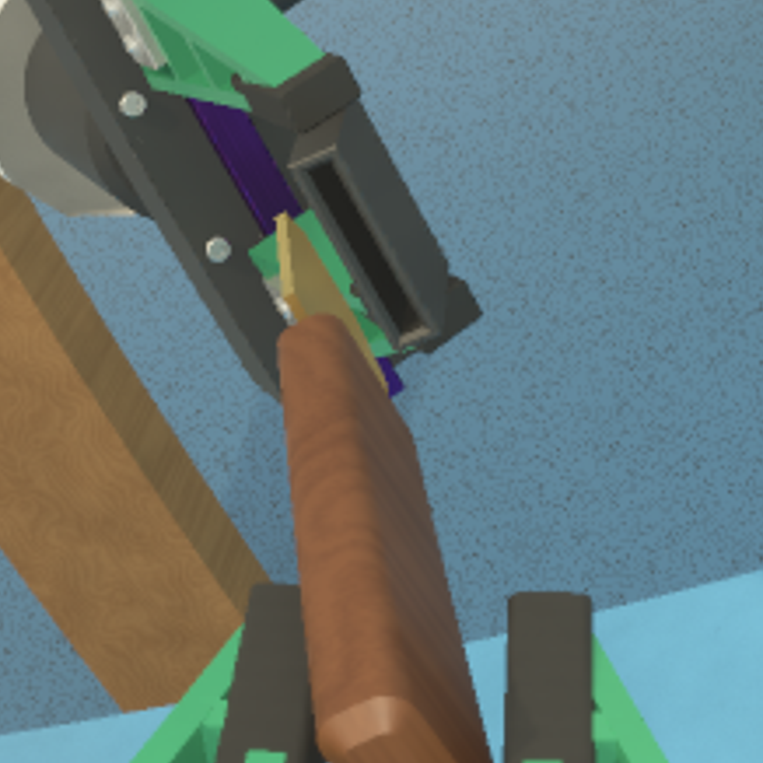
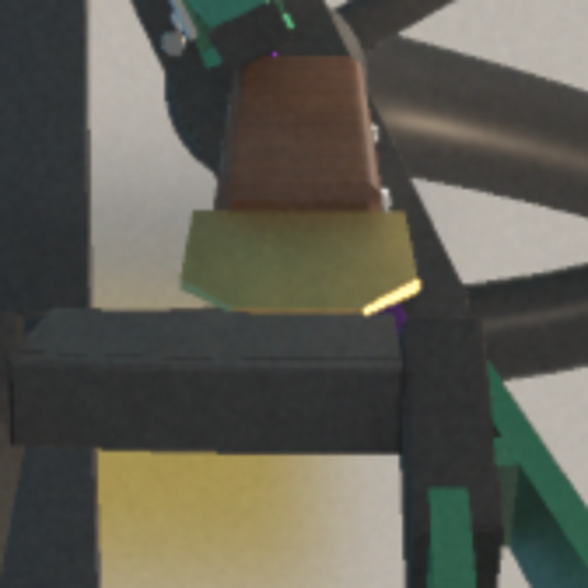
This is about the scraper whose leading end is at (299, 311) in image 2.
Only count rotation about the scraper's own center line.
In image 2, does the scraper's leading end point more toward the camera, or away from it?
Toward
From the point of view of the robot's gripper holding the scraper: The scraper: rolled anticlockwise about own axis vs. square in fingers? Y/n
Yes
